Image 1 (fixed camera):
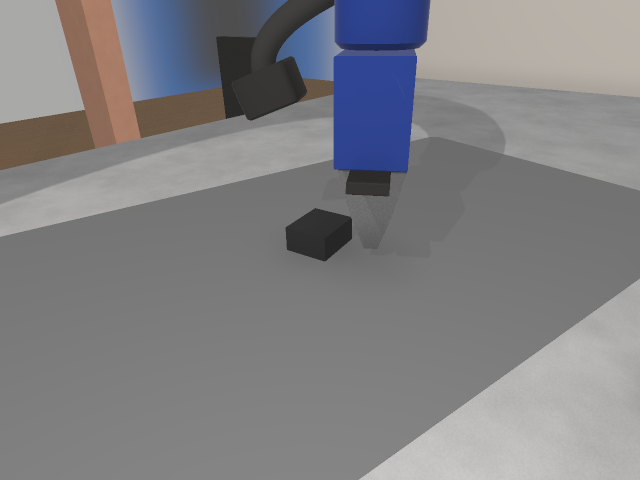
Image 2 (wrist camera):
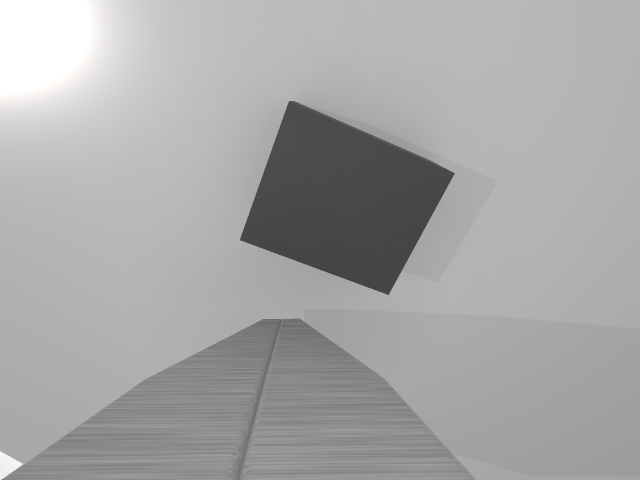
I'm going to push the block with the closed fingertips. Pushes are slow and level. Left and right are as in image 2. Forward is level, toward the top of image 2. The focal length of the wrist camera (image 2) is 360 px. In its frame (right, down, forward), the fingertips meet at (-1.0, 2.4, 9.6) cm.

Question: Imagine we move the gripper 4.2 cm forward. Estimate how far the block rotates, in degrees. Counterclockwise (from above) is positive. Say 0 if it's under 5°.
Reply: -42

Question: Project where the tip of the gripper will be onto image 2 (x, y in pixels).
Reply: (274, 172)

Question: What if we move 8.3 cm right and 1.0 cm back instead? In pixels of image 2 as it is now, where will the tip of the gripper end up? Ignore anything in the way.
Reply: (583, 360)

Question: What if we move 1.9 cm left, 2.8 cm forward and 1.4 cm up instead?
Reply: (177, 253)

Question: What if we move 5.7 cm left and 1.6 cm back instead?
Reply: (82, 379)
